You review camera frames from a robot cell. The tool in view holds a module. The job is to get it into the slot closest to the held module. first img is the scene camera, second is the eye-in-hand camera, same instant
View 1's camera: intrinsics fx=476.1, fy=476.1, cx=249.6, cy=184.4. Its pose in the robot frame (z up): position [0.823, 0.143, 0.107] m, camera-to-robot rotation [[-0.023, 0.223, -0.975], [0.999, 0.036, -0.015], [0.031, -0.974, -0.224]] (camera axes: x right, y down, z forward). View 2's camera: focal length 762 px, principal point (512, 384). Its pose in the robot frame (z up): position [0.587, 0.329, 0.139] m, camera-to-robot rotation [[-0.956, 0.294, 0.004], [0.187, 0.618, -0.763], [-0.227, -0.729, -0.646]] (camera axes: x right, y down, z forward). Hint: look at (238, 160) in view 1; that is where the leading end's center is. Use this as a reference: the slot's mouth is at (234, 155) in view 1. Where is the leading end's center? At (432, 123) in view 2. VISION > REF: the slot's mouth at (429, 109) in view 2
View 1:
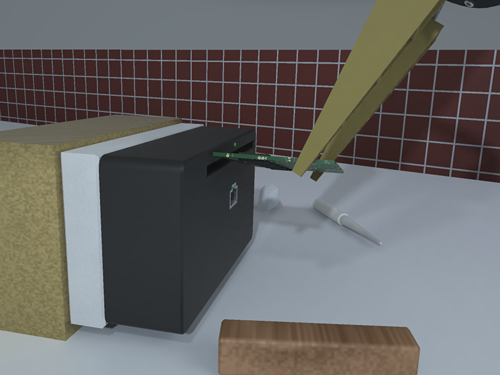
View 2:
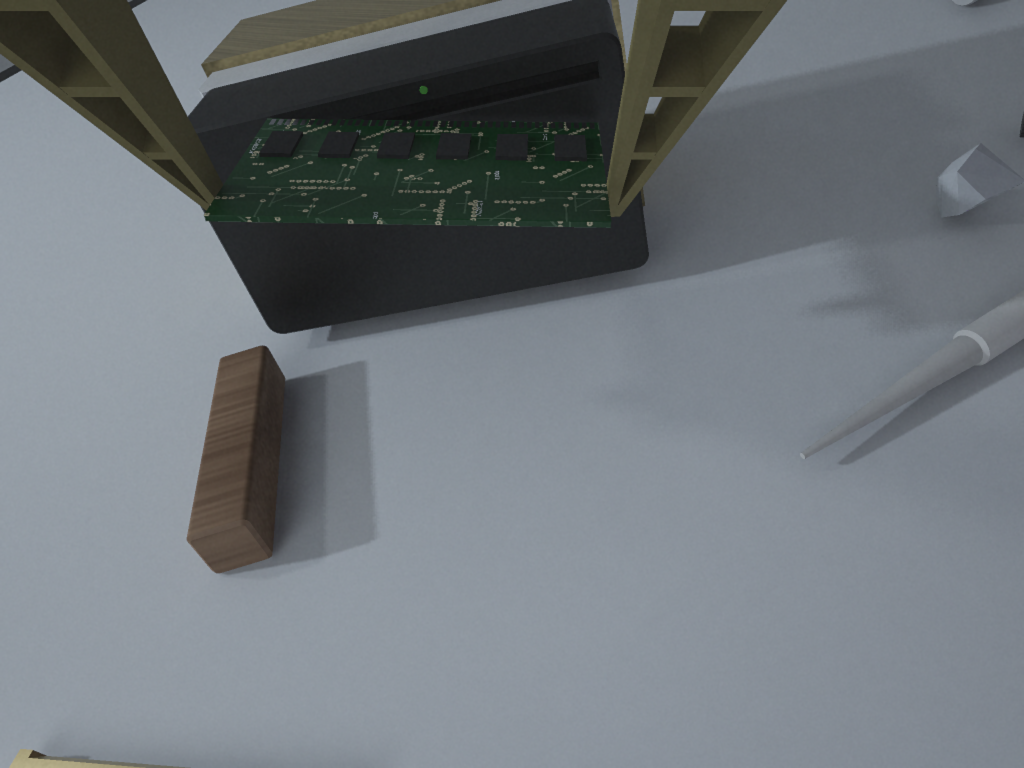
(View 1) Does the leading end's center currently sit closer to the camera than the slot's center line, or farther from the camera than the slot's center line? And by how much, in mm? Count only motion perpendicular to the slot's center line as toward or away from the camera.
Farther, 0.5 mm

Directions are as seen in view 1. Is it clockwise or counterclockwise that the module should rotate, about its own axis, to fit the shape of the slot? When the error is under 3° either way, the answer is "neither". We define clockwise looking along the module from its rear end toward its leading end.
Counterclockwise

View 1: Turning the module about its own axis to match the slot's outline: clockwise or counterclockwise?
Counterclockwise

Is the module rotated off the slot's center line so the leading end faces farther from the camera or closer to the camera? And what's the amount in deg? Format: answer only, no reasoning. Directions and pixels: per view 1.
Farther, 1°
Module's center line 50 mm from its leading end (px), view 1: (339, 168)
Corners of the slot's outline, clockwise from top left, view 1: (207, 166), (253, 140), (253, 147), (207, 175)
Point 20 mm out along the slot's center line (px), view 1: (273, 157)
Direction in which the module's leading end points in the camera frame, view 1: [-0.97, -0.08, 0.23]
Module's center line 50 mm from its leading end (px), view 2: (406, 221)
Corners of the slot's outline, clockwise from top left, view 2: (269, 139), (597, 63), (599, 78), (275, 152)
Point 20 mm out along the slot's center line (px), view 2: (422, 143)
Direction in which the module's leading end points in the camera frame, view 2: [0.03, -0.67, 0.74]
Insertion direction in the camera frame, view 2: [0.01, -0.67, 0.75]
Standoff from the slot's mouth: 2.2 mm
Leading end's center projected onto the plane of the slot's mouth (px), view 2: (433, 119)
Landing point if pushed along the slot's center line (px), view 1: (234, 160)
